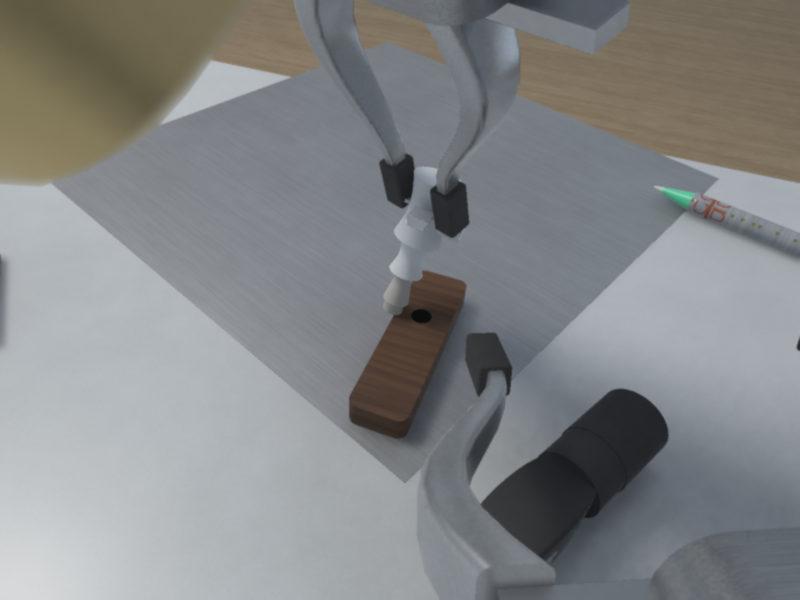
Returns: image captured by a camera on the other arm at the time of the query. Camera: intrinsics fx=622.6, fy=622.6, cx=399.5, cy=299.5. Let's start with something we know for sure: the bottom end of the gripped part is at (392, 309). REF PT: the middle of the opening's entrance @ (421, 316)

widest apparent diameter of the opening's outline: 21 px
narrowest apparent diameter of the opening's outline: 15 px
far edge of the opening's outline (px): (421, 308)
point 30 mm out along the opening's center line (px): (427, 257)
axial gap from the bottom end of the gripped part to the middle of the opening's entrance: 1.3 mm
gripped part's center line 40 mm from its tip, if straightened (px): (397, 228)
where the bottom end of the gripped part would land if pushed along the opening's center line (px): (392, 311)

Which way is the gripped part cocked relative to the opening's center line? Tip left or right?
left

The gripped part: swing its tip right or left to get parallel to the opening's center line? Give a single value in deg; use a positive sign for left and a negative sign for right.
-13

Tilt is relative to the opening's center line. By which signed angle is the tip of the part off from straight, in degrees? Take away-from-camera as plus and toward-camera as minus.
-12°
